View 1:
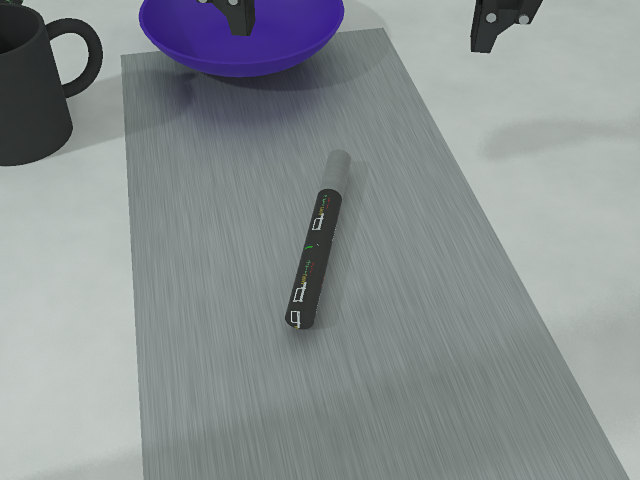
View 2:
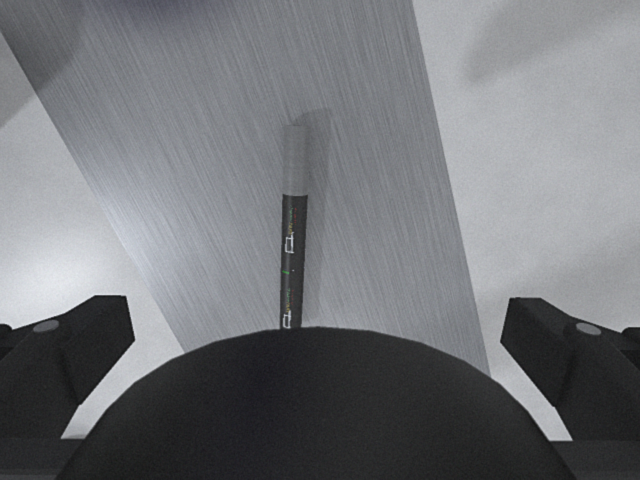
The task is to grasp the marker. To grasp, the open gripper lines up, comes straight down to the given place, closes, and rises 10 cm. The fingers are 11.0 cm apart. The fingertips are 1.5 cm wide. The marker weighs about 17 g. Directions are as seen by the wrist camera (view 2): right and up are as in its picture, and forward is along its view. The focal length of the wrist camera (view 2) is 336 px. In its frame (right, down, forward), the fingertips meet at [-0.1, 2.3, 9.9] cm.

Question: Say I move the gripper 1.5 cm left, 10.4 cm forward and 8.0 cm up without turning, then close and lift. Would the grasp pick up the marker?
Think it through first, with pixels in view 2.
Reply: Open fingertips: [203, 146] and [385, 147]
Their height above the table: 0.6 cm
Way in: clear.
The fingers overlap it by 1.1 cm from their tips.
Width at the pads: 1.6 cm
Once gripped, the pads press on it head-on.
Weight: about 17 g
Center of mass: [293, 237], 5.7 cm horizontally from the middle of where it's gripped
The pads can hold that.
Answer: Yes.
